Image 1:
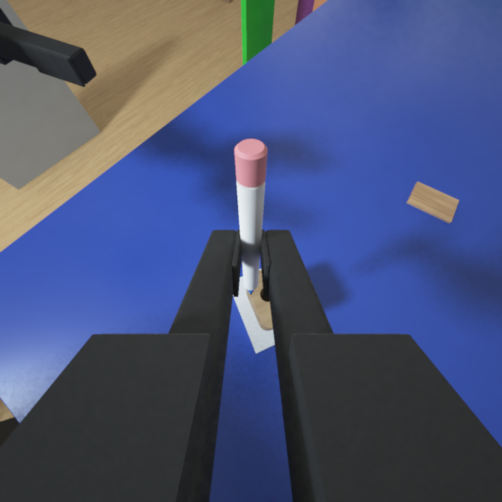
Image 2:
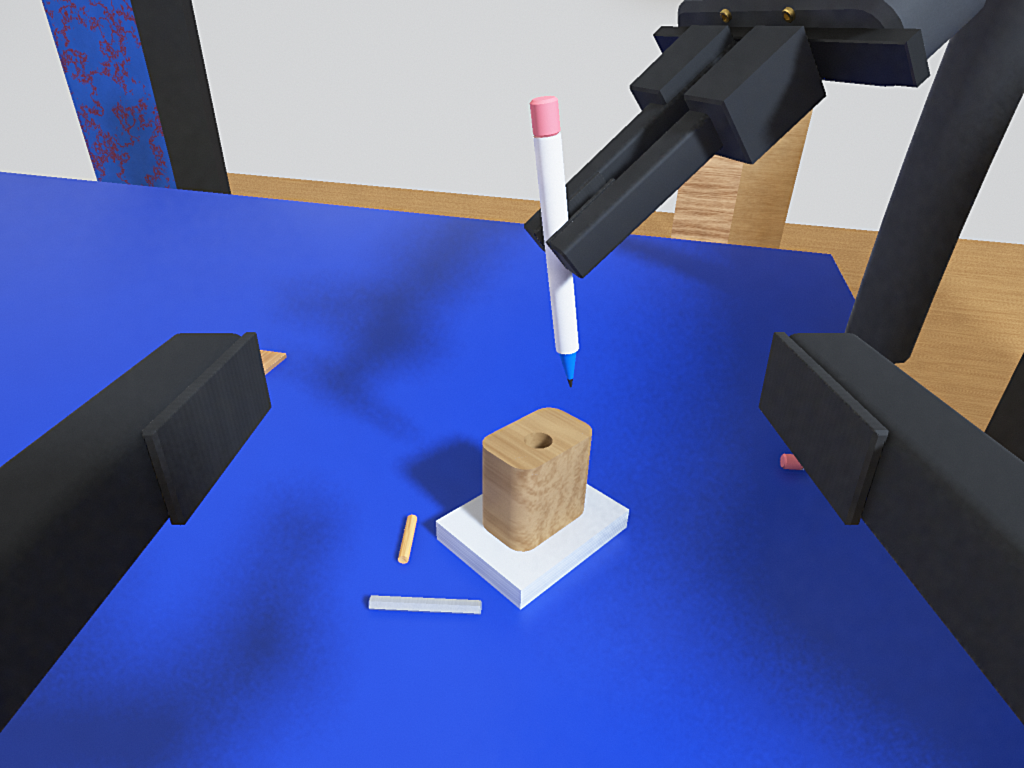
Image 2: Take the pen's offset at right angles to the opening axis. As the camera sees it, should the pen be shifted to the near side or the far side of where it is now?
the far side

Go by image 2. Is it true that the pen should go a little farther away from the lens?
Yes

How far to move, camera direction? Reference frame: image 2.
10.9 mm away from the camera.

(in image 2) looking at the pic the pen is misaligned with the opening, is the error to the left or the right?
to the right

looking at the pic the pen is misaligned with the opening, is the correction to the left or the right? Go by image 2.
to the left

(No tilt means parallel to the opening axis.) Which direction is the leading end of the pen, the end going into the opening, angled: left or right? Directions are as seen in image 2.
right

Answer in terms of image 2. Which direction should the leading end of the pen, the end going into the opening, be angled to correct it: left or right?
left

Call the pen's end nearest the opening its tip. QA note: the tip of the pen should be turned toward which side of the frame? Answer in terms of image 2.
Left

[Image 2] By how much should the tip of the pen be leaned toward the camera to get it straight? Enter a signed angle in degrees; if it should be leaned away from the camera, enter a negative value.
4.5°
